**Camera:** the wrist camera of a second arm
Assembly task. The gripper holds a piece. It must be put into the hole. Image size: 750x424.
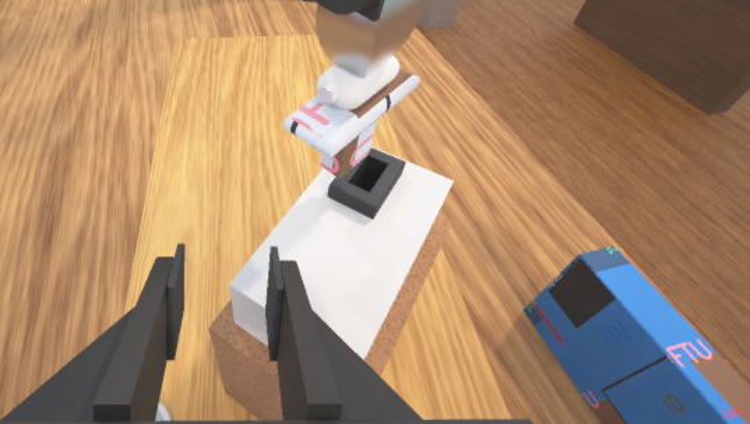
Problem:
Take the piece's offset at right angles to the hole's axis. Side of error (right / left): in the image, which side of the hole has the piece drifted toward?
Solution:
Left

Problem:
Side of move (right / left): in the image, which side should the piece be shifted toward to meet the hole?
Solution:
Right

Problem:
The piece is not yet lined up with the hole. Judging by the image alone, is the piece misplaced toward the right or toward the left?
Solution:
Toward the left

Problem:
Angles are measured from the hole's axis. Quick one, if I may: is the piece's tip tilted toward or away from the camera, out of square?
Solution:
Away

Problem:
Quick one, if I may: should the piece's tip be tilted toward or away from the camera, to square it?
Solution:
Toward

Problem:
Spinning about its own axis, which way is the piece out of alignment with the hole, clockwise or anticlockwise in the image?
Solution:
It's out clockwise.

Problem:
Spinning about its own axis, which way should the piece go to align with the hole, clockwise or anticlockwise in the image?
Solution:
It should go anticlockwise.

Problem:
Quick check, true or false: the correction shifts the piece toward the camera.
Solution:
False

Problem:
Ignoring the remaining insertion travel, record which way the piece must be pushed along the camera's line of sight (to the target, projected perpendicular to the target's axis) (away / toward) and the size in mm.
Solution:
Away, 9 mm

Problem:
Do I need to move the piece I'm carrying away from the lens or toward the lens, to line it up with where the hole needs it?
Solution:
I need to move it away from the lens.
